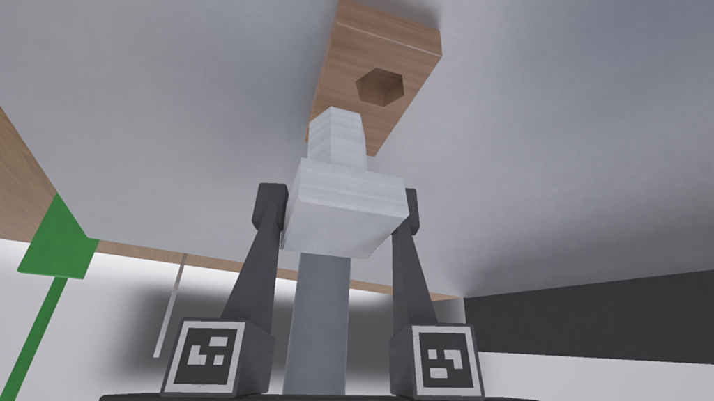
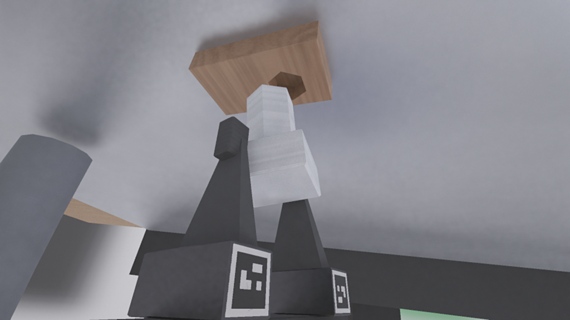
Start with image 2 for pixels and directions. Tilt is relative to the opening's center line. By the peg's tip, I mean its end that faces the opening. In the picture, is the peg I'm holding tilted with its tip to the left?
Yes

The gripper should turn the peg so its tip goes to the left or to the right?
So the tip goes to the right.

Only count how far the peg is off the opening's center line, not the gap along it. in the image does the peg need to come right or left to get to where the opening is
right

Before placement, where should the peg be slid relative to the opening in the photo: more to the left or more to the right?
It should be slid more to the right.

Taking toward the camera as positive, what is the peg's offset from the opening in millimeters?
17.9 mm

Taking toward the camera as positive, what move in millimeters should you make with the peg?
-17.9 mm

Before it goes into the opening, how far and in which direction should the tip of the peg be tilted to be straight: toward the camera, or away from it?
3° toward the camera

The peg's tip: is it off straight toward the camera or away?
Away, by 3°.

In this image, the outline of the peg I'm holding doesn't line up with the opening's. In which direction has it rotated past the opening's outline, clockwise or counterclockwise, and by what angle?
Clockwise, 3°.

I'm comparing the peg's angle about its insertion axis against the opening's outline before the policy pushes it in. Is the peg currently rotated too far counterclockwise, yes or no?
No.

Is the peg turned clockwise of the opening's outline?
Yes.
